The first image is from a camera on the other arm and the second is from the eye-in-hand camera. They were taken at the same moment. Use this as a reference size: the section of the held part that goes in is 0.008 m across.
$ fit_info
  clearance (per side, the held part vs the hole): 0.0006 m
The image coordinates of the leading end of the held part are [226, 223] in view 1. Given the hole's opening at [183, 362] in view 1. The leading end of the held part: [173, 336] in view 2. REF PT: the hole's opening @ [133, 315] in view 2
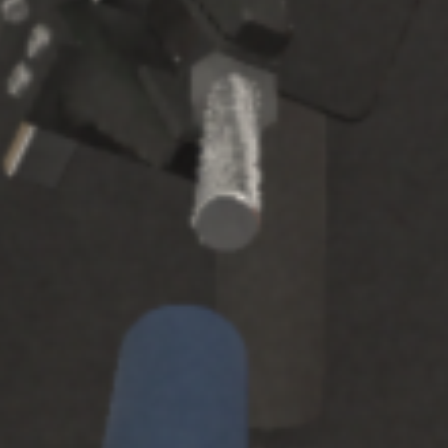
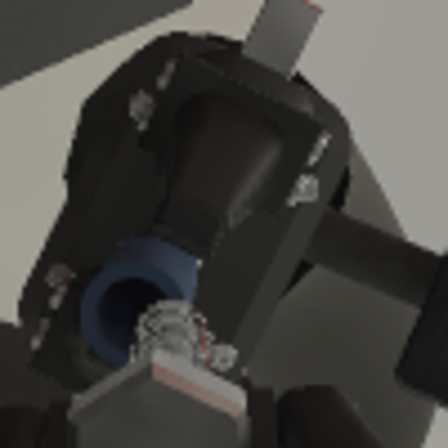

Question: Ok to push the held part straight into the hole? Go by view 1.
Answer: No. Move the held part 3.6 mm left and 5.1 mm away from the camera. Then slide it straight in.
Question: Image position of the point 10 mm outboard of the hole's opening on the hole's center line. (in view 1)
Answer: [187, 320]
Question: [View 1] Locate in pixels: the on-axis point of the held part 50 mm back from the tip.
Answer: [234, 92]
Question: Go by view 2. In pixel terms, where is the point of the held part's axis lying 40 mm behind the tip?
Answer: [164, 421]
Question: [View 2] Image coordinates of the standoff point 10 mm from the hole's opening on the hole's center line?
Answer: [127, 328]
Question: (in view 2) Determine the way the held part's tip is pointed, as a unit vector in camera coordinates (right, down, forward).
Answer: [-0.13, 0.05, 0.99]
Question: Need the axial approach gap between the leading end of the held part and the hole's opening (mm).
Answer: 26.5 mm
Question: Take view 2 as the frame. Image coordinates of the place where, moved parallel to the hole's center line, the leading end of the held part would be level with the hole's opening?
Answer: [183, 300]
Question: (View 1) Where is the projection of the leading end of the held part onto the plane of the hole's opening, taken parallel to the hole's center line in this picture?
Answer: [222, 319]
